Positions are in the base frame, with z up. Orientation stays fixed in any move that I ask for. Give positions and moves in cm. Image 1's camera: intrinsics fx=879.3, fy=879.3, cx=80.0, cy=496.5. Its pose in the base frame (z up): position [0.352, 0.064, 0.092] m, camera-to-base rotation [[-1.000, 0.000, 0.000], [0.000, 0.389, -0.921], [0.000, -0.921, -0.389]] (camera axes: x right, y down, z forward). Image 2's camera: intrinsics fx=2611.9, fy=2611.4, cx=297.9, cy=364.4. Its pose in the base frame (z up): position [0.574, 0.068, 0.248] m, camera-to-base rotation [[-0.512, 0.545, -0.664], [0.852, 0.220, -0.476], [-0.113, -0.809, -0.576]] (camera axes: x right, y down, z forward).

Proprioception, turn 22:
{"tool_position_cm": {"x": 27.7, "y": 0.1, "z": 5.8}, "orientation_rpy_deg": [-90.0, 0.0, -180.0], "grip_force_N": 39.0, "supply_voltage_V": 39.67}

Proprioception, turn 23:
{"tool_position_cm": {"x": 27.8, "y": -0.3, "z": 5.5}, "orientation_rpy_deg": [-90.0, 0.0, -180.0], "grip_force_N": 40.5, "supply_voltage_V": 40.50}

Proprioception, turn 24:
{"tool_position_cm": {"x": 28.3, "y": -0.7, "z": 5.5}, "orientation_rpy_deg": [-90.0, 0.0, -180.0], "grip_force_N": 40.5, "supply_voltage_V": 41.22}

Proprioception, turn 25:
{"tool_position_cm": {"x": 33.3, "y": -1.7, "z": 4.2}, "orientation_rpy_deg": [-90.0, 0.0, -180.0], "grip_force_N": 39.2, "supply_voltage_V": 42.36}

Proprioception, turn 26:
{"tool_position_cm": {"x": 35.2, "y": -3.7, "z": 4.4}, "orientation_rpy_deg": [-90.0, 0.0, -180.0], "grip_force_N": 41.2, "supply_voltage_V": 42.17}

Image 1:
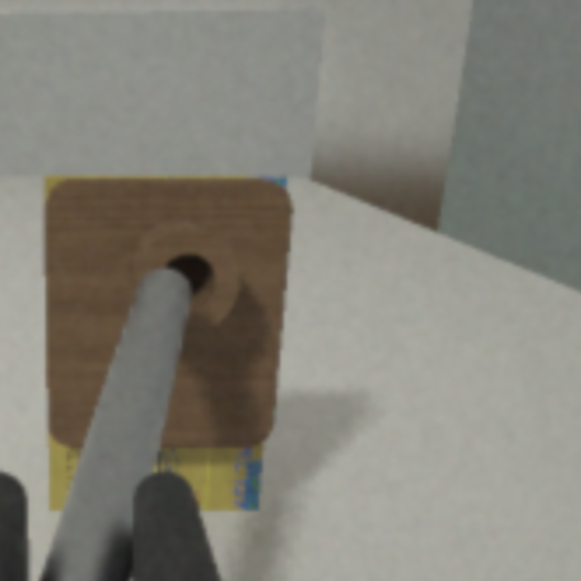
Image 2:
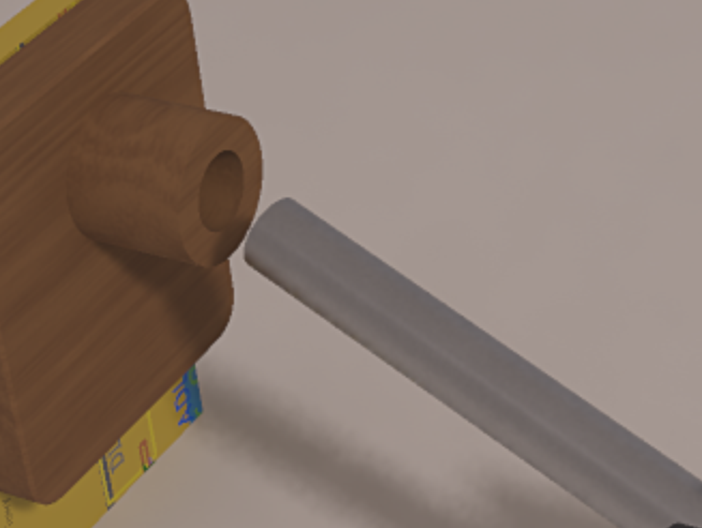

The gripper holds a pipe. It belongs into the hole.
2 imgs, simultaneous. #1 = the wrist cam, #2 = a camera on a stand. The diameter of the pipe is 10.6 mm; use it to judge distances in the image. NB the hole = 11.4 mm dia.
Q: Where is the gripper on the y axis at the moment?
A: -3.7

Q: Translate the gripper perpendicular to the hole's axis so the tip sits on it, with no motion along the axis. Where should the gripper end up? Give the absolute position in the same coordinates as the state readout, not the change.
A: {"x": 34.6, "y": -3.7, "z": 4.5}
